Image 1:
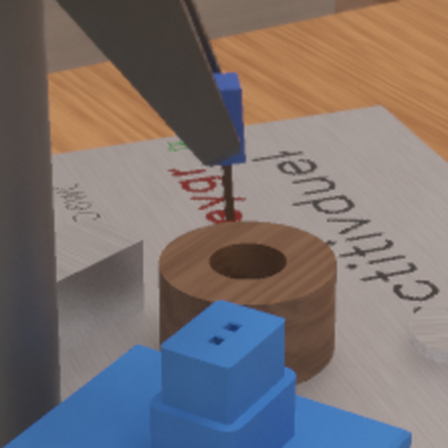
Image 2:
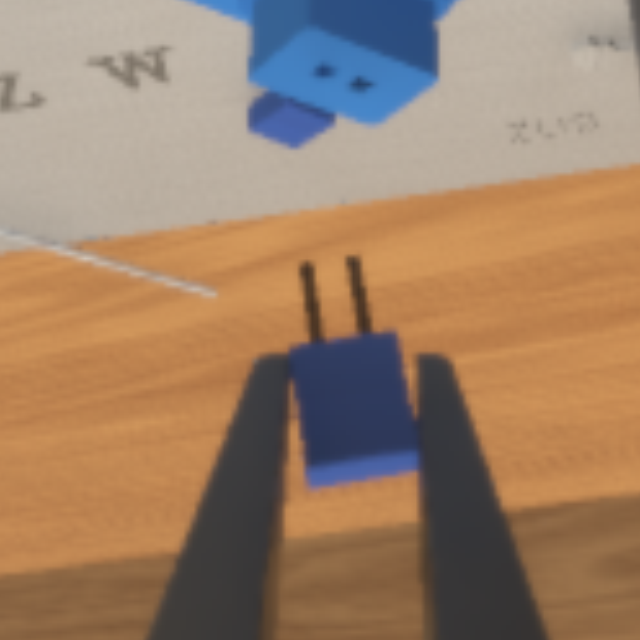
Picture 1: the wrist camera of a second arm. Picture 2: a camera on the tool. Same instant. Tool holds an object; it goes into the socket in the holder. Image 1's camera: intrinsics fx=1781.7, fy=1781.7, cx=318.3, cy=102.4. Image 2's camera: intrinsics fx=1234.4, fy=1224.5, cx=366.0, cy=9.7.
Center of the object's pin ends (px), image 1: (229, 214)
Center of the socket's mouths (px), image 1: (223, 332)
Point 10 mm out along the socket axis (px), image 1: (223, 281)
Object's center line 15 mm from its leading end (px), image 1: (223, 127)
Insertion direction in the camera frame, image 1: [-0.02, 0.92, 0.39]
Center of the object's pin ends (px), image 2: (329, 262)
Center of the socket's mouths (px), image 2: (343, 79)
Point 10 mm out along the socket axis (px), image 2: (342, 152)
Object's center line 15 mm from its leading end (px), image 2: (350, 393)
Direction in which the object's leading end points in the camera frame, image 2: [-0.16, -0.76, 0.62]
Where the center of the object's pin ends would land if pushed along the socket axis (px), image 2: (332, 83)
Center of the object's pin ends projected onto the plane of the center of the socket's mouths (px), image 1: (229, 336)
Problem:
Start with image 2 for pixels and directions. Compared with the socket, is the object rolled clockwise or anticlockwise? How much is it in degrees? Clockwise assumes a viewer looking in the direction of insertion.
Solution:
35 degrees anticlockwise
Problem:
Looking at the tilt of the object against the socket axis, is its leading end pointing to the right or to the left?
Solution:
Left
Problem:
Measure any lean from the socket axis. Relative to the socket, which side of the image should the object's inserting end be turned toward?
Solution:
Right
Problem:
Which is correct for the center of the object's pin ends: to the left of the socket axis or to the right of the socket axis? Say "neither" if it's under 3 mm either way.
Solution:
neither
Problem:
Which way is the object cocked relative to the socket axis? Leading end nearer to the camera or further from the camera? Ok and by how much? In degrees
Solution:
3 degrees further
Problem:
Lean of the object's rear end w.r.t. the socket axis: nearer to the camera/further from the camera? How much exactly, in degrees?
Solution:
3 degrees nearer
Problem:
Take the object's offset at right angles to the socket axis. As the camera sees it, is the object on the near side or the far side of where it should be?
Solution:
the far side
